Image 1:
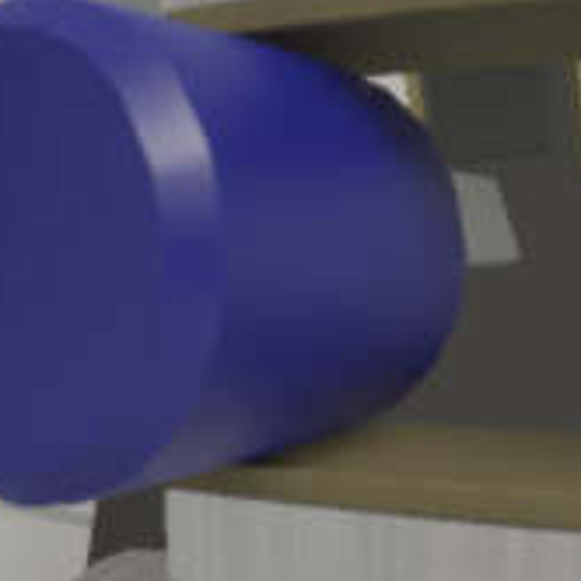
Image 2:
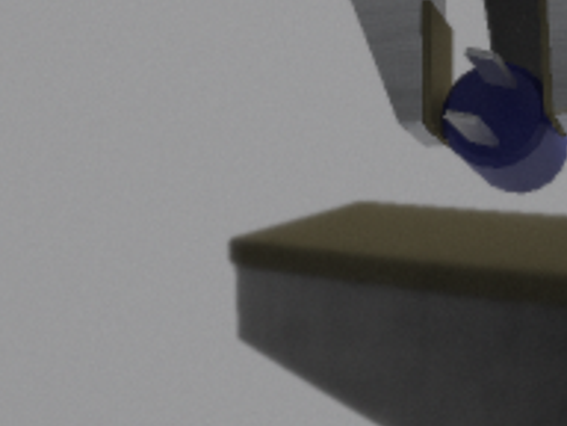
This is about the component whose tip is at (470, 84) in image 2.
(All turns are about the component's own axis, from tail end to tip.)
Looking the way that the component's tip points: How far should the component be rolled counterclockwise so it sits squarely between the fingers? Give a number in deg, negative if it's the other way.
-18

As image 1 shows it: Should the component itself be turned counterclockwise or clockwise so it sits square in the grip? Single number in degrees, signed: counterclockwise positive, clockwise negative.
-18

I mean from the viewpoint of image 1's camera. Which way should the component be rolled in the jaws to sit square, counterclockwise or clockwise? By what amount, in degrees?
18° clockwise
